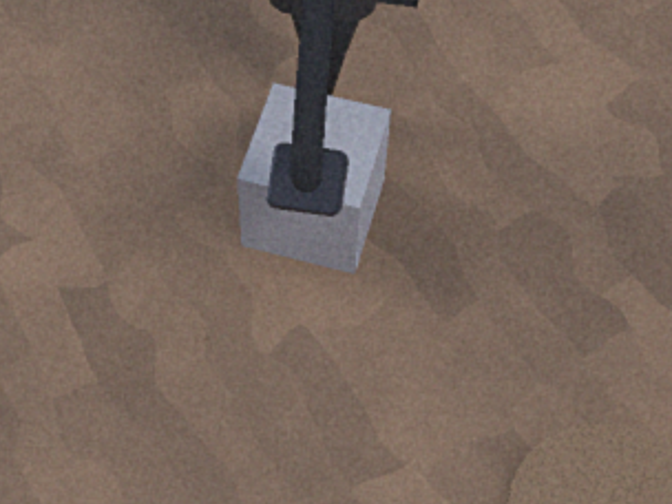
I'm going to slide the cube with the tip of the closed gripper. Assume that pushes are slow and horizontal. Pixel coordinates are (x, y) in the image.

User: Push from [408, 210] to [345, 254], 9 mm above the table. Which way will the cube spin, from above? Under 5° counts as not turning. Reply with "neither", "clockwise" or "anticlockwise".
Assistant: clockwise
